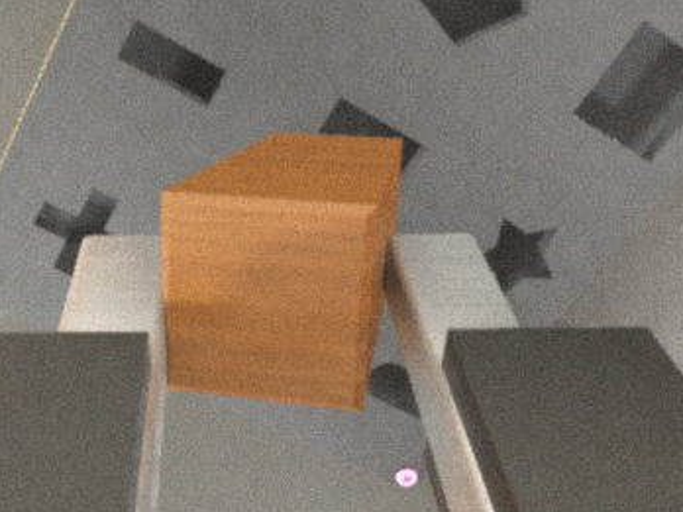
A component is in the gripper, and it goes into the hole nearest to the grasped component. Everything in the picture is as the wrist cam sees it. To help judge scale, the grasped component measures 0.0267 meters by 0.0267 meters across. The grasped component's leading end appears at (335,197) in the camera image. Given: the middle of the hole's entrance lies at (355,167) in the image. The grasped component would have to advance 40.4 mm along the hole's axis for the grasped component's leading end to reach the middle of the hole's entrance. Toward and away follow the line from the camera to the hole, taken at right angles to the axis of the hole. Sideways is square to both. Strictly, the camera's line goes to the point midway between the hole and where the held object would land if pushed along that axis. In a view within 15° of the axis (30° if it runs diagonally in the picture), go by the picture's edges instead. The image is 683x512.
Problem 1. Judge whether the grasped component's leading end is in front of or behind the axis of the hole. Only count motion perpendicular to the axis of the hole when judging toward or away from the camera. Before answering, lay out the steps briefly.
Leading end at (335,197), hole at (355,167)
Gap along the axis ≈ 40.4 mm
Pushed straight in, it lands at (317,140)
Its miss has a component of 39.1 px toward the viewer
Scale that way ≈ 3.63 px/mm
Offset = 39.1 / 3.63 = 10.8 mm
Answer: In front
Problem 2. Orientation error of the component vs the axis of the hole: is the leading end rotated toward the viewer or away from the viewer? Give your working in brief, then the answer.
Leading end at (335,197)
50 mm back along its center line: (298,252)
If it were straight, that would be at (370,312)
The difference has a component of 73.7 px toward the viewer
At about 5.54 px/mm, that's 73.7 / 5.54 = 13.3 mm
Its rear end leans asin(13.3 / 50) = 15° that way, so its leading end points away from the viewer
Answer: Away
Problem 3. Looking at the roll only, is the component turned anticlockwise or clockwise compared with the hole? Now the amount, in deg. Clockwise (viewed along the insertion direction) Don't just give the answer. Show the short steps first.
Across its leading end, its midline runs from (279,193) to (391,201)
Matched to the hole, that would run from (287,167) to (382,228)
So it's rolled about 29° anticlockwise
Answer: Anticlockwise, 29°
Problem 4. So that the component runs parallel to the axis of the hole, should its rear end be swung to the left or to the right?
Right
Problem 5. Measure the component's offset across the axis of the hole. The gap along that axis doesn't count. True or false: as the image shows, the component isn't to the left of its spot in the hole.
False
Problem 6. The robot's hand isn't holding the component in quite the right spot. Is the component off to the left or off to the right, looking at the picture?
It's off to the left.
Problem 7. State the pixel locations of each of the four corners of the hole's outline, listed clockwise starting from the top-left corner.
(340,97), (428,148), (370,231), (284,186)
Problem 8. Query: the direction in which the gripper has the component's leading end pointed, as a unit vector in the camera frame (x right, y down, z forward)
[0.22, -0.29, 0.93]
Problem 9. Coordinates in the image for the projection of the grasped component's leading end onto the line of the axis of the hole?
(380,229)
